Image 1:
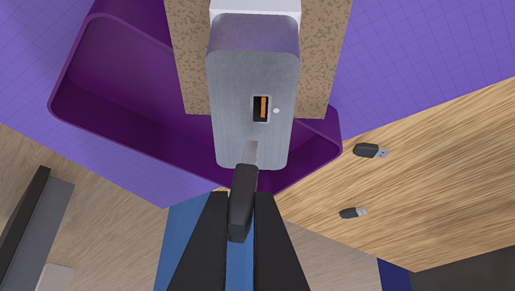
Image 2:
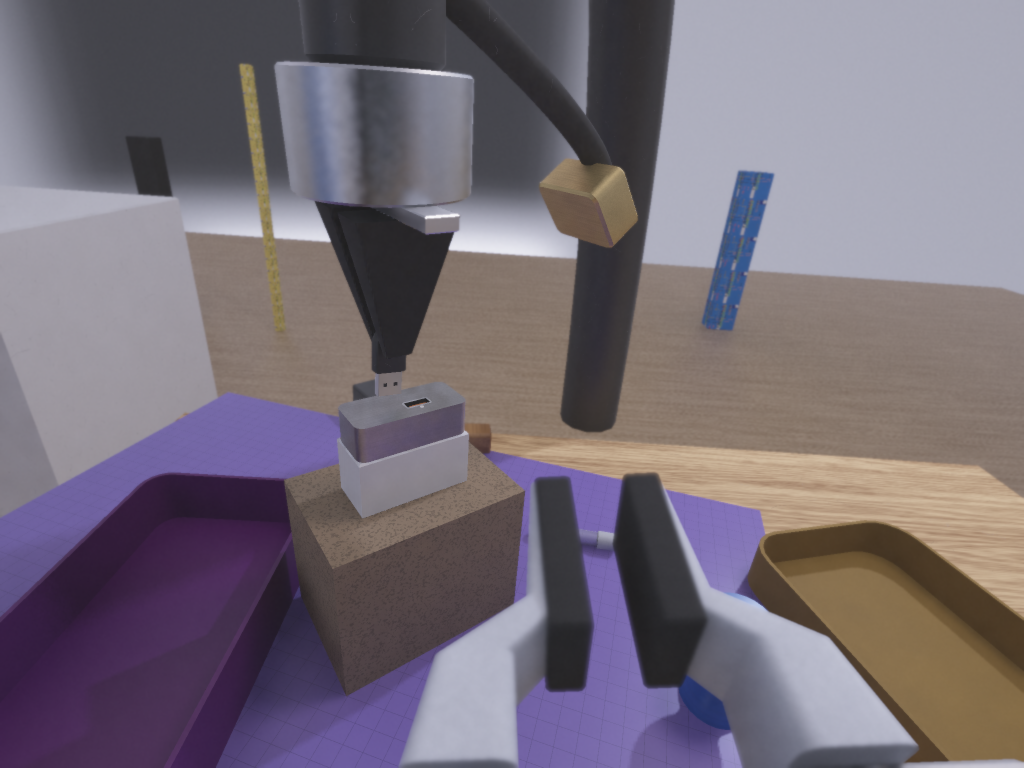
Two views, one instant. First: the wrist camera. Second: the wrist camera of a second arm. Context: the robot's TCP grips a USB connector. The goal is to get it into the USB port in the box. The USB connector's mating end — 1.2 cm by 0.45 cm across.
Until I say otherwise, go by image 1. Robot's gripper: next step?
Swing the USB connector's tail end 6° right and 5° farther from the camera, pivoting on its tip. Move the USB connector 2 mm right and 14 mm closer to the camera. Then push it straight in.
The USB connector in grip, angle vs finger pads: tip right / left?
right
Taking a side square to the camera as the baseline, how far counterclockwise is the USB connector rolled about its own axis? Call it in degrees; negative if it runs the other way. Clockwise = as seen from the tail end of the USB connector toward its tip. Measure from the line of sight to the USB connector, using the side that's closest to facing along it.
5
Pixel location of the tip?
(251, 151)
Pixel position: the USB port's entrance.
(260, 109)
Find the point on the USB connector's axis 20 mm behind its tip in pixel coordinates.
(243, 197)
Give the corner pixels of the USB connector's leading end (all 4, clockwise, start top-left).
(245, 139), (259, 140), (257, 163), (244, 161)
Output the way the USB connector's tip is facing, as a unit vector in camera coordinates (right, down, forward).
[0.13, -0.72, 0.68]
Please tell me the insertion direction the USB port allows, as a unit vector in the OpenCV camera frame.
[0.03, -0.79, 0.61]
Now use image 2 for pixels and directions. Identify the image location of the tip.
(388, 394)
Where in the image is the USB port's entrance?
(417, 402)
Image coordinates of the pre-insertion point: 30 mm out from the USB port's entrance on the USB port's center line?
(416, 347)
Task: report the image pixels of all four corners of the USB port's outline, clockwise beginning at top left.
(403, 403), (425, 398), (430, 402), (408, 407)
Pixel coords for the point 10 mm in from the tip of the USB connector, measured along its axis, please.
(388, 374)
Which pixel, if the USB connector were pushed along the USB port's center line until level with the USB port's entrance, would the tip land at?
(388, 407)
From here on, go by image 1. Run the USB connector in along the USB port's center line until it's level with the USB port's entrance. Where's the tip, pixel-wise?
(252, 135)
